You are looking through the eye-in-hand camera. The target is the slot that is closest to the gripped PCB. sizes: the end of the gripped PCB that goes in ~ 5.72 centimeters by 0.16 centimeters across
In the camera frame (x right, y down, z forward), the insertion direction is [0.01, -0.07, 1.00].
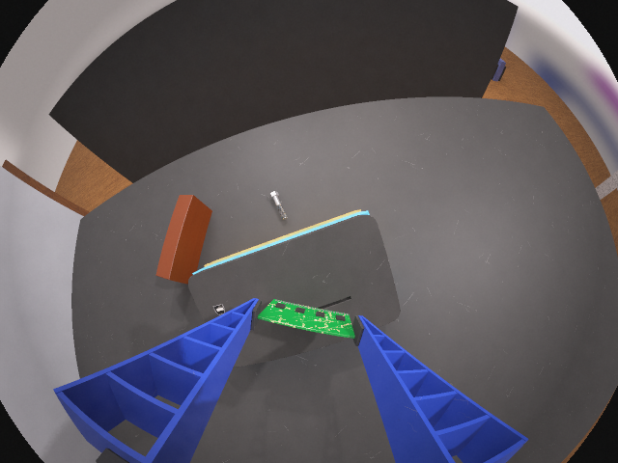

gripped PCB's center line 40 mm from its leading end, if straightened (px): (312, 334)
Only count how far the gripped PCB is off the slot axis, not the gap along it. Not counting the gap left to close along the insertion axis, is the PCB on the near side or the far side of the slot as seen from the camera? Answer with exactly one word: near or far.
near
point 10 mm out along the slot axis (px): (315, 315)
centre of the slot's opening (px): (314, 310)
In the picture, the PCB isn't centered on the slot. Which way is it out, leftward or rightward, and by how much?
Leftward, 2.9 mm
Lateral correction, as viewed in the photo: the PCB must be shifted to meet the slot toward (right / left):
Right
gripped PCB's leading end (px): (310, 307)
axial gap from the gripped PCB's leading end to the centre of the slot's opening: 3.3 mm
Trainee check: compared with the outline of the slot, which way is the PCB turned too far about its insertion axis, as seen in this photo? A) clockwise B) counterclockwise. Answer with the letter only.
A
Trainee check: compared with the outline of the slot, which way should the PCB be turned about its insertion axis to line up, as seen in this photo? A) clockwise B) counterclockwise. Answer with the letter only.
B
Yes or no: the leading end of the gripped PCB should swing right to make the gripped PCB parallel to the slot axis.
no
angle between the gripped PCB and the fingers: 8 degrees
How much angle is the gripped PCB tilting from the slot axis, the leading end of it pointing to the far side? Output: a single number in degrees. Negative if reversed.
7
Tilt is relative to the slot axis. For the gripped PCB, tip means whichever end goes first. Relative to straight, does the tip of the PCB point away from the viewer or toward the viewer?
away
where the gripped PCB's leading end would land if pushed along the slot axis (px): (310, 306)
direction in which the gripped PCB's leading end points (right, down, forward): [0.10, 0.04, 0.99]
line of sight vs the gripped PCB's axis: 18 degrees
